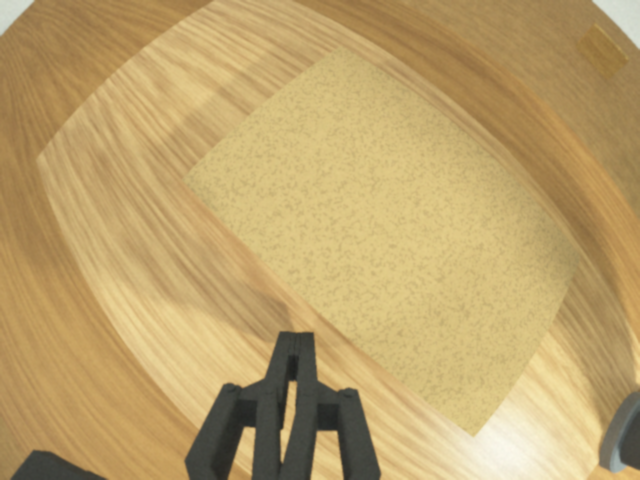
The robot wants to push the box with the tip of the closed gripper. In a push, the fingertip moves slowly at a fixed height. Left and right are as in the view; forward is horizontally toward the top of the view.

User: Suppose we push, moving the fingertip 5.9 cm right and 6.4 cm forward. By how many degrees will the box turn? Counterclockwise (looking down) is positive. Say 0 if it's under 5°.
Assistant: 0

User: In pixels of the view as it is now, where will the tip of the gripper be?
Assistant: (402, 228)

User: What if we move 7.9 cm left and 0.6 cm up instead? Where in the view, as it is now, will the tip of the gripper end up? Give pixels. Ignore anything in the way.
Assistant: (157, 336)

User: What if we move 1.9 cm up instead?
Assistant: (294, 351)
